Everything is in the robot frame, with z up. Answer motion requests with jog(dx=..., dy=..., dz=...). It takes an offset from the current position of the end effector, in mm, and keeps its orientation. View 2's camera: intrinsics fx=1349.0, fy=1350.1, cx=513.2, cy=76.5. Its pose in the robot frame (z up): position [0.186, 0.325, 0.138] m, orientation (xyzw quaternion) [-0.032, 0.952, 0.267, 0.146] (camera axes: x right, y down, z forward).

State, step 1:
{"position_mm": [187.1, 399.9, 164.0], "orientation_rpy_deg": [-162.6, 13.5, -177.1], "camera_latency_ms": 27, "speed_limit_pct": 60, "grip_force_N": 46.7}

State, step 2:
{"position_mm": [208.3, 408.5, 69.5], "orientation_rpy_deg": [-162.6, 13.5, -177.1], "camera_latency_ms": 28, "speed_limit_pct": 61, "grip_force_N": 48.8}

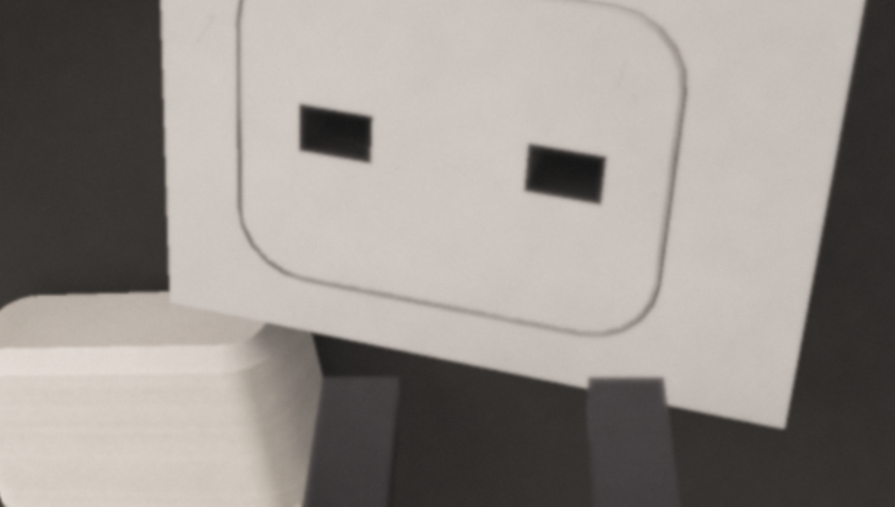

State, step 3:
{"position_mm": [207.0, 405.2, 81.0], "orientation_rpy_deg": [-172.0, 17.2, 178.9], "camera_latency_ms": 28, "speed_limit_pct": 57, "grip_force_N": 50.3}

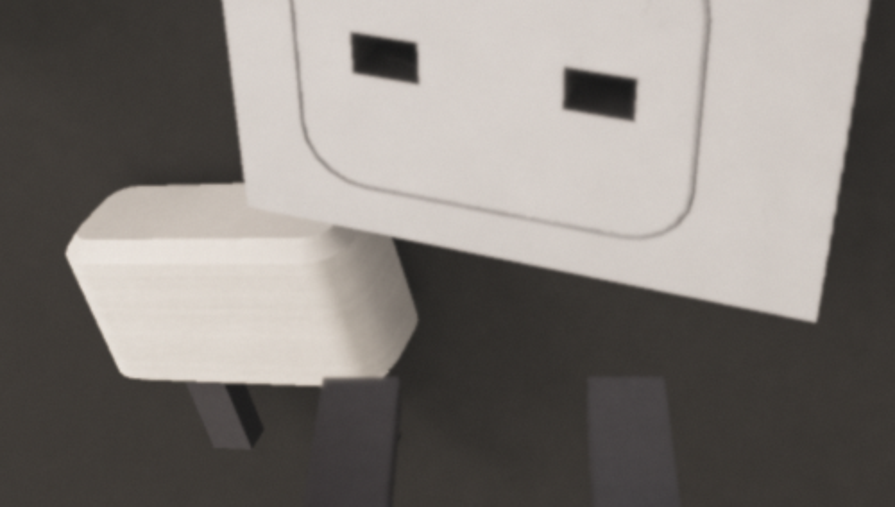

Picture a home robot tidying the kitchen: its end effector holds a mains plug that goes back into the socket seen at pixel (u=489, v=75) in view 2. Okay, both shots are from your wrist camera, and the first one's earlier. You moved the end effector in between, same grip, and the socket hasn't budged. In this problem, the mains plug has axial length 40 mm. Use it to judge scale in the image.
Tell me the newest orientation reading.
[-172.0, 17.2, 178.9]
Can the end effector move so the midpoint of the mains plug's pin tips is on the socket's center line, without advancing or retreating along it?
jog(dx=9.0, dy=-13.3, dz=0.0)
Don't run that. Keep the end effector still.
jog(dx=0.0, dy=0.0, dz=0.0)
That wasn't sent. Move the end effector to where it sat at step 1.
jog(dx=-19.9, dy=-5.3, dz=83.0)
